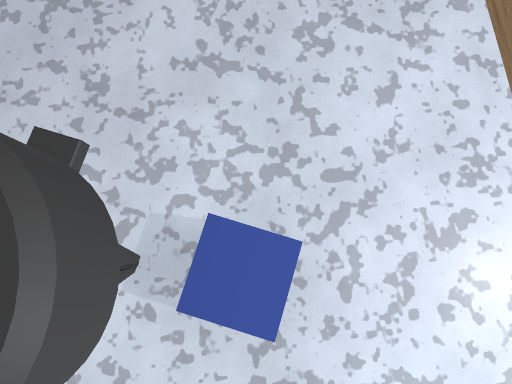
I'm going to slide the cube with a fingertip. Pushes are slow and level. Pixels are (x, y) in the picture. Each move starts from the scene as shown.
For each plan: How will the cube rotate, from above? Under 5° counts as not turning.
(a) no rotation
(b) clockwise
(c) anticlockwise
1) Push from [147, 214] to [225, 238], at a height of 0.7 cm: b
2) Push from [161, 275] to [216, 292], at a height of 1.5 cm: c
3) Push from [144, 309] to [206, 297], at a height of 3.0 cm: c
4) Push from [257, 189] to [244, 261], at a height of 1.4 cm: a
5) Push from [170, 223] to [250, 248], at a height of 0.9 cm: b
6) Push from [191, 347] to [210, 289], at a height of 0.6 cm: b
